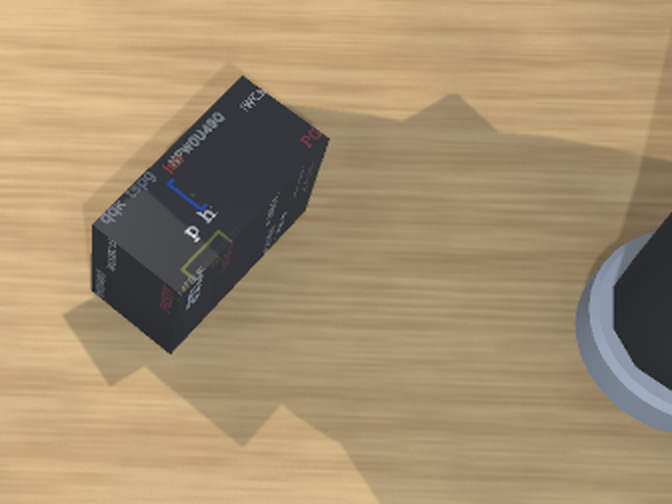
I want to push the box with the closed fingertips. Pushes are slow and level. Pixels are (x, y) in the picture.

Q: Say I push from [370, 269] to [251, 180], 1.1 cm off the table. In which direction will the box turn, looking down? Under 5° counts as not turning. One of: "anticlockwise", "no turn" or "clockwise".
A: anticlockwise
